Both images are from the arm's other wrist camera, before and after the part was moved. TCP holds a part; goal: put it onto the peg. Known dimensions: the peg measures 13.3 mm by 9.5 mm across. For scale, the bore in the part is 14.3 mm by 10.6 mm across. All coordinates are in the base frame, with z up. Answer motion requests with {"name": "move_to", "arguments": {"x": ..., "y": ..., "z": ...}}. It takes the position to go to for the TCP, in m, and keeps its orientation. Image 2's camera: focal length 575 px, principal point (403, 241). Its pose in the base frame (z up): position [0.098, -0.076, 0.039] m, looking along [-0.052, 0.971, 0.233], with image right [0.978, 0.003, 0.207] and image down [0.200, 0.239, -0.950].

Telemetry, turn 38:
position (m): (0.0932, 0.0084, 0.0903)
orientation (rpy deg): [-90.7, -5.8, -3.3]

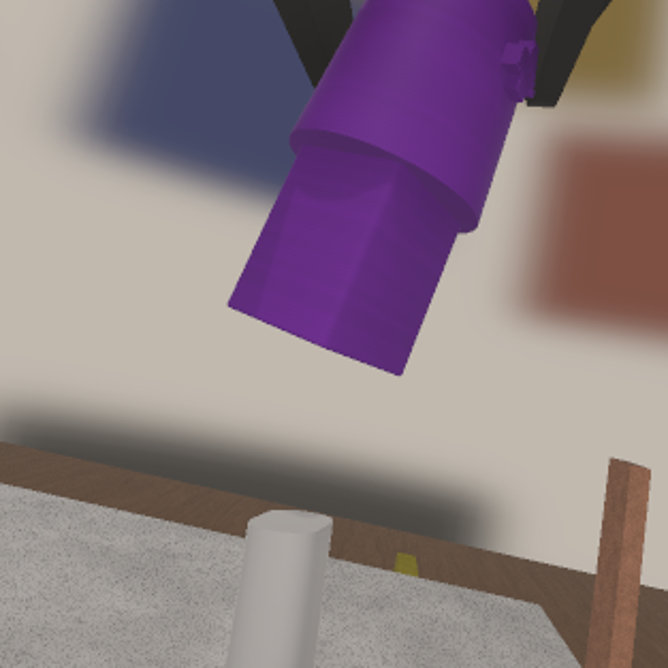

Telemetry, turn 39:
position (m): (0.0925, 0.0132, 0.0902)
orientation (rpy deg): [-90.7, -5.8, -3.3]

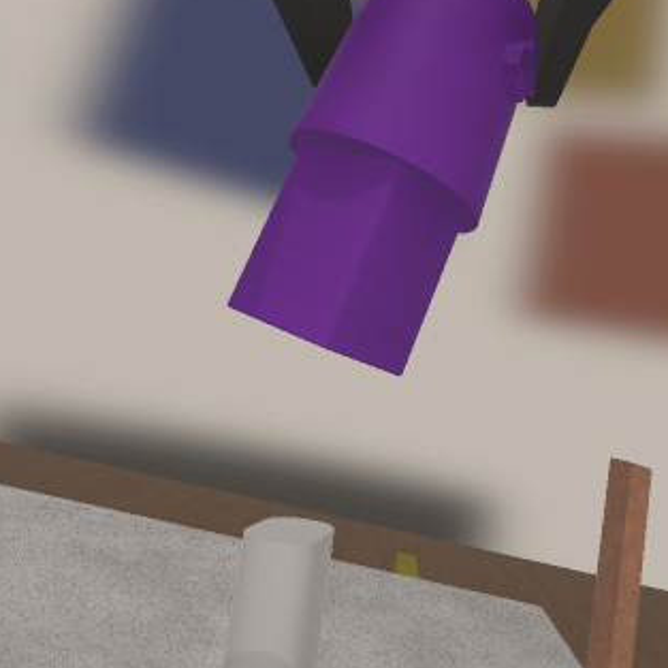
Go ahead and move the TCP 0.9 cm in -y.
{"name": "move_to", "arguments": {"x": 0.0925, "y": 0.0042, "z": 0.0902}}
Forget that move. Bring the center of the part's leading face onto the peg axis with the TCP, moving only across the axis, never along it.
{"name": "move_to", "arguments": {"x": 0.0930, "y": 0.0100, "z": 0.0903}}
